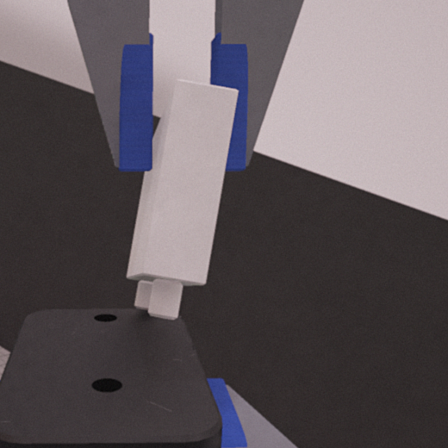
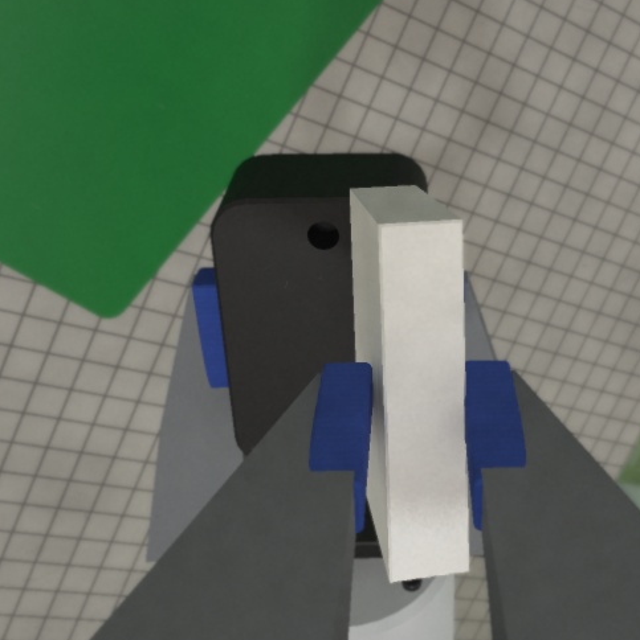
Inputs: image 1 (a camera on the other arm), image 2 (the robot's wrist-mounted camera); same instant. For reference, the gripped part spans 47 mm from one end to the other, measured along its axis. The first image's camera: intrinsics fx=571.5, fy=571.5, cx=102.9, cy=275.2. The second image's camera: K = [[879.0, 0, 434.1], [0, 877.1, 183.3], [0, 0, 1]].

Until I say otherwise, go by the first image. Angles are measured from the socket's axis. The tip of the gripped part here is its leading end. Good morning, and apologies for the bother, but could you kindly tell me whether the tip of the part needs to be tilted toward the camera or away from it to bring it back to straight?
Away
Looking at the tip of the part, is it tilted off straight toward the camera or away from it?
Toward
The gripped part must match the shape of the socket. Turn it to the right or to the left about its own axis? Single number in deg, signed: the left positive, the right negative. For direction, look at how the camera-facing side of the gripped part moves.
-1
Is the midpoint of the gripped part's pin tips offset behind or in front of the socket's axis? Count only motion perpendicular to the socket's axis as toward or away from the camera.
Behind
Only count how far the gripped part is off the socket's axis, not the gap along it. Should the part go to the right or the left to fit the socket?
It should go to the left.
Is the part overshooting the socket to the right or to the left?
right
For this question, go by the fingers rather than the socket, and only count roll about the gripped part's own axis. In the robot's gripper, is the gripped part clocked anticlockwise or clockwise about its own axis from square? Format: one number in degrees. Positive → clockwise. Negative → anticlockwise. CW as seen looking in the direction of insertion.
-1
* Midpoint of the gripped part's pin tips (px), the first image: (152, 313)
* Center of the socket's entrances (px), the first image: (106, 346)
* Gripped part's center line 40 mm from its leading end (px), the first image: (180, 150)
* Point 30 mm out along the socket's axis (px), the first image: (105, 221)
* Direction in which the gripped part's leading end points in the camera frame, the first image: [-0.17, 0.98, -0.02]
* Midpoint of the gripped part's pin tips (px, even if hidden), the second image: (381, 317)
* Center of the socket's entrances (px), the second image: (328, 319)
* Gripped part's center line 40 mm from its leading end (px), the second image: (417, 389)
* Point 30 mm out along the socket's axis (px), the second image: (314, 414)
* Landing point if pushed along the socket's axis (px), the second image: (382, 299)
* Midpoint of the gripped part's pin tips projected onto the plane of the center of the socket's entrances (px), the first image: (152, 338)
